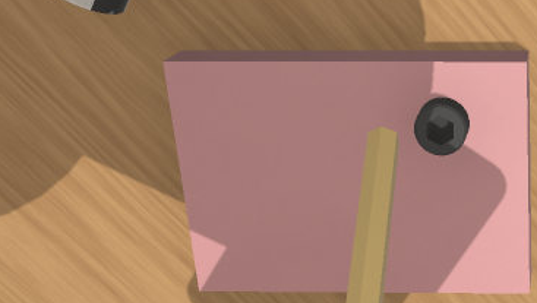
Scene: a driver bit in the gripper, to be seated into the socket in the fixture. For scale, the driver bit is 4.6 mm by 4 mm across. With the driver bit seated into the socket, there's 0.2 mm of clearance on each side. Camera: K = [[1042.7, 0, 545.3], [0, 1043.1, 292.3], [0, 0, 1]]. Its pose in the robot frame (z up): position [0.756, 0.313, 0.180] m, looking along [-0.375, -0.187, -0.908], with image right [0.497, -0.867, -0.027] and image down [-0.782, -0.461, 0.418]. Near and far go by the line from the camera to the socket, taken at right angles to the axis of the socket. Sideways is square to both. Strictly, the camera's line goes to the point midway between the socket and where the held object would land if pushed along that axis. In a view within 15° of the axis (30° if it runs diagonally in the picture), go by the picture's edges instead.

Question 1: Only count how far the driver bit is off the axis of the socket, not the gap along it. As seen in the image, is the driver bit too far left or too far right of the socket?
Too far left
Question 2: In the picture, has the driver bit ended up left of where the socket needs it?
Yes
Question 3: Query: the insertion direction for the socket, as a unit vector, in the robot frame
[0.00, 0.00, -1.00]
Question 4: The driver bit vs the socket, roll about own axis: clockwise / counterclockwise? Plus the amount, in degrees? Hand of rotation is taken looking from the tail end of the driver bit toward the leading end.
1.5 deg counterclockwise
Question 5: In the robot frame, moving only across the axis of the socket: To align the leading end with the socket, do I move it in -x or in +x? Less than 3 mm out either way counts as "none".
-x
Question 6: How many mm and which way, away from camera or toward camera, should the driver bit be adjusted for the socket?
4 mm away from the camera.
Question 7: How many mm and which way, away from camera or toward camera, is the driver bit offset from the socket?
4 mm toward the camera.
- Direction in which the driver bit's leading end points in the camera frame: [-0.01, -0.80, 0.60]
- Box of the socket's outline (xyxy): [426, 116, 453, 145]
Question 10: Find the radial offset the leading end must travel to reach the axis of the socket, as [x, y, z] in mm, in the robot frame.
[-4.0, -7.1, 0.0]
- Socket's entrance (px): x=440, y=130
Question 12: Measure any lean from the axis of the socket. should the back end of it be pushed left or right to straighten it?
left
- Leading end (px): x=383, y=137
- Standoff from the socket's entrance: 28 mm
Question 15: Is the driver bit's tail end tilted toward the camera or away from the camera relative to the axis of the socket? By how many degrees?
24.8 deg away
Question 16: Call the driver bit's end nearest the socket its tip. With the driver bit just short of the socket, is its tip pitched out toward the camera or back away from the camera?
Out toward the camera
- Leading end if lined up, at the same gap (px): x=416, y=185
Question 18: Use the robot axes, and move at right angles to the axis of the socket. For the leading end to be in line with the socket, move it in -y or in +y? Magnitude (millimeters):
7 mm -y
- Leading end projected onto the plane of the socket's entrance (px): x=412, y=88
